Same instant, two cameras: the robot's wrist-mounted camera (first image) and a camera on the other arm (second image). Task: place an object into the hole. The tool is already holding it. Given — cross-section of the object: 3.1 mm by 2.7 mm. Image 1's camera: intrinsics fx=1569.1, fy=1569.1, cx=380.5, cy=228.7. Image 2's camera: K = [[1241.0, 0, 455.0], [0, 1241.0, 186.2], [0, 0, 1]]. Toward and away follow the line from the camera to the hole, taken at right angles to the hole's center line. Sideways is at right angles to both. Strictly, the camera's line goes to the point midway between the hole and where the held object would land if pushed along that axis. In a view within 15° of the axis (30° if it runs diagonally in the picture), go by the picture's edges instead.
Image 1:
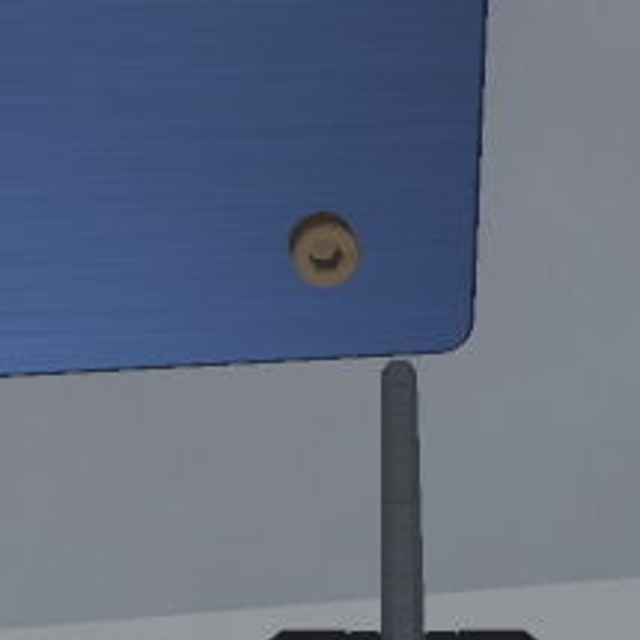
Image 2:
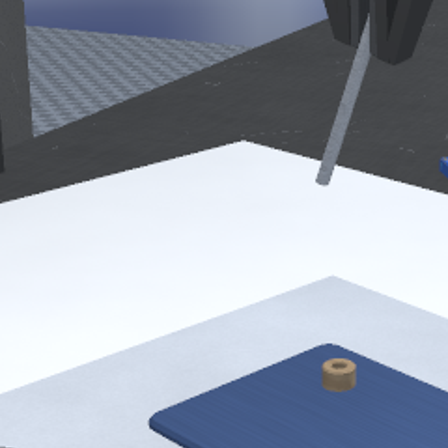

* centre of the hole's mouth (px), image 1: (327, 257)
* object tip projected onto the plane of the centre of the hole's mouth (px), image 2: (321, 373)
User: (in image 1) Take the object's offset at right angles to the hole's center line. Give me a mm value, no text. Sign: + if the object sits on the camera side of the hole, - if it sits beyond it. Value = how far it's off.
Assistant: 5.2
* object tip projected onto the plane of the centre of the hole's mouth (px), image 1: (325, 210)
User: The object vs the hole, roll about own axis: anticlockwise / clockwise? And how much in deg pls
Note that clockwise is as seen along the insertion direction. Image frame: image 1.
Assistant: Hard to tell from this view: probably between 16° clockwise and 12° anticlockwise. I'd look again from closer, or from another side.
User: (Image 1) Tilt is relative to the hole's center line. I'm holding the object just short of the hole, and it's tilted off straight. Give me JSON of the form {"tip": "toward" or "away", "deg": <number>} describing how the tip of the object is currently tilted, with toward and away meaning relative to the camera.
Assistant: {"tip": "toward", "deg": 10}
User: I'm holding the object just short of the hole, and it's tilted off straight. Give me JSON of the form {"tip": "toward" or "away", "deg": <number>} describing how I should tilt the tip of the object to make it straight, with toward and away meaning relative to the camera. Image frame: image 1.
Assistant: {"tip": "away", "deg": 10}
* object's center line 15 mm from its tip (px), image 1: (400, 491)
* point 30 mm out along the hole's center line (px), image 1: (373, 364)
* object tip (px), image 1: (398, 370)
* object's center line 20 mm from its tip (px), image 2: (350, 94)
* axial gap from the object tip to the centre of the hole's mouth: 43.9 mm
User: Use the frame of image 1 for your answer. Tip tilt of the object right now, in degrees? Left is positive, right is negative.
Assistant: -14°
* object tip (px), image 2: (321, 183)
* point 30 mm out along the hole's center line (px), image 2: (339, 239)
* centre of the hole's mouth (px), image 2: (338, 364)
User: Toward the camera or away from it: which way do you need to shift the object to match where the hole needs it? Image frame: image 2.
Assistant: Away
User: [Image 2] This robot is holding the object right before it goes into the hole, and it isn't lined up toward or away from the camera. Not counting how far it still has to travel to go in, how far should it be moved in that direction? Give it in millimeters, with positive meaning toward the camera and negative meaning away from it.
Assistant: -4.1 mm
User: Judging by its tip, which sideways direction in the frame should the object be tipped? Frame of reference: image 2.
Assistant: Right
